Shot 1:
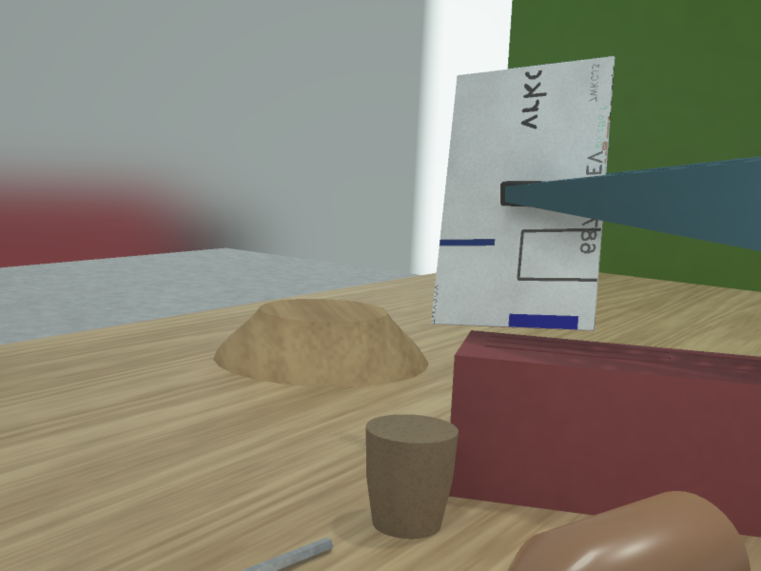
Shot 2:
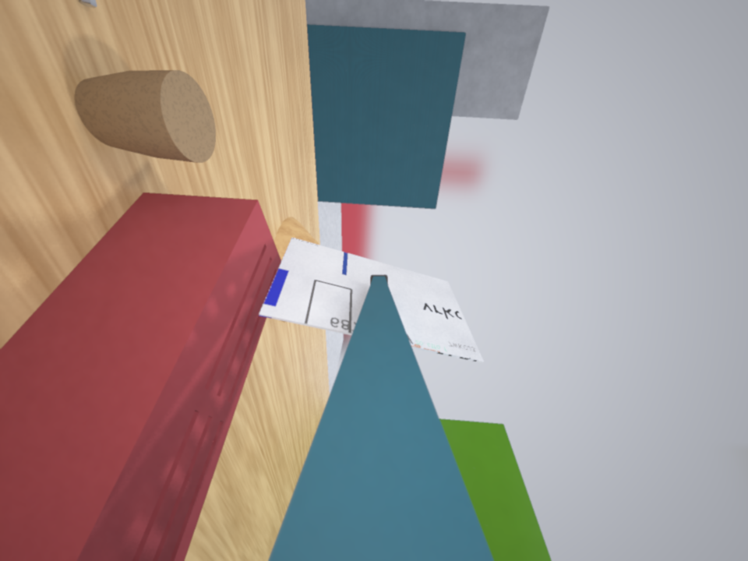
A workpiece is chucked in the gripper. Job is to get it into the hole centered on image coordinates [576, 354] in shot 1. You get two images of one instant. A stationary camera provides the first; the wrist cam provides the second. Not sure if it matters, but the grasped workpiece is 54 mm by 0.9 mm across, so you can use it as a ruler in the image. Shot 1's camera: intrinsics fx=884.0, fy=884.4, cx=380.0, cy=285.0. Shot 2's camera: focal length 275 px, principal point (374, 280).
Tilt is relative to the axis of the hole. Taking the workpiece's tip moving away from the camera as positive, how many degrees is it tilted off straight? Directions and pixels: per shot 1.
-18°

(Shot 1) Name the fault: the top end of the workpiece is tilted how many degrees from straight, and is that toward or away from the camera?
18 degrees away from the camera

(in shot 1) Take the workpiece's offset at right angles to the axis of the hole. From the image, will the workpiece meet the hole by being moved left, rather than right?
No

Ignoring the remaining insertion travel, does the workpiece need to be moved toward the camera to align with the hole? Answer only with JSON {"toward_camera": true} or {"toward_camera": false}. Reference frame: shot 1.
{"toward_camera": true}

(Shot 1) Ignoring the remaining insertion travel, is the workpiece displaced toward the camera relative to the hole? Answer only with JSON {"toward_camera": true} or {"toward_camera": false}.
{"toward_camera": false}
